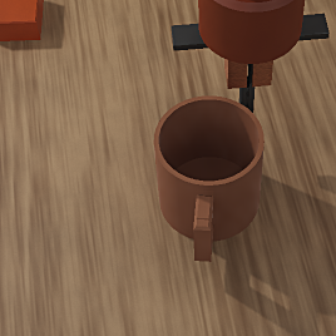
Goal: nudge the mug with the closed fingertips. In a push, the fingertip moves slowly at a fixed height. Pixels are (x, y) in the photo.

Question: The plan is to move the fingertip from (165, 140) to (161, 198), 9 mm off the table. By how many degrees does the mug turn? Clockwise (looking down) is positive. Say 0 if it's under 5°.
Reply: -34
